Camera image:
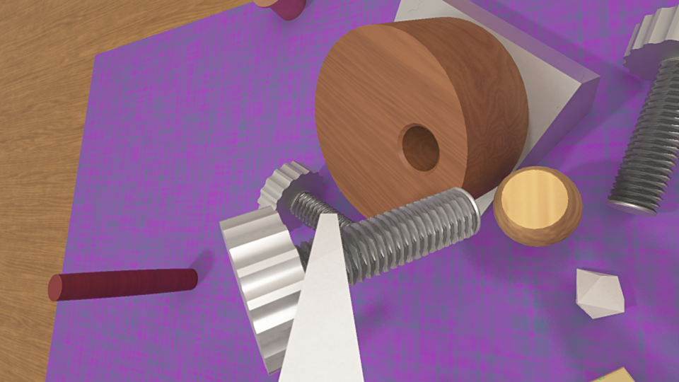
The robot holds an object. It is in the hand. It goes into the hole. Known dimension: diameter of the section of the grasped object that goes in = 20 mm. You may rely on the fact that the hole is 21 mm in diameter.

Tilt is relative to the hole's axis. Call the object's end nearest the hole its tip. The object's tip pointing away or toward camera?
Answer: toward
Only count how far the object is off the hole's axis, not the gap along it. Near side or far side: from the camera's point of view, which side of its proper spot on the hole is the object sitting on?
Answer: Near side
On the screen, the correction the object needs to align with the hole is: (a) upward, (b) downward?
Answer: (a) upward
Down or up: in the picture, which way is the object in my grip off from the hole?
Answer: down
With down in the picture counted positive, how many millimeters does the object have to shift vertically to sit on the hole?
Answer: -31 mm
